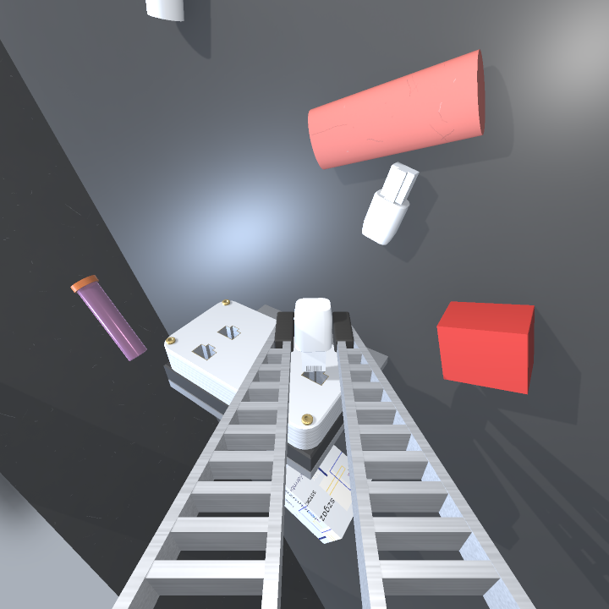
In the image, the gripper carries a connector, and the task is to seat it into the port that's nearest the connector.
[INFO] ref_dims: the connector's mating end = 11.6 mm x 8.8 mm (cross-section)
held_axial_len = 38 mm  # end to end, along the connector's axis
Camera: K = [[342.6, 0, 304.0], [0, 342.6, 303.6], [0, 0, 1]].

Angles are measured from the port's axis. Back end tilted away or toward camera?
away
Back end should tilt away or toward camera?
toward
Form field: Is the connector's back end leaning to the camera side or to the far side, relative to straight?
The back end leans 3.2° to the far side.
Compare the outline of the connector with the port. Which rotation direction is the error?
Counterclockwise
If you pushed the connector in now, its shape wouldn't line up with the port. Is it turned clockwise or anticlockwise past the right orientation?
It's turned anticlockwise past it.
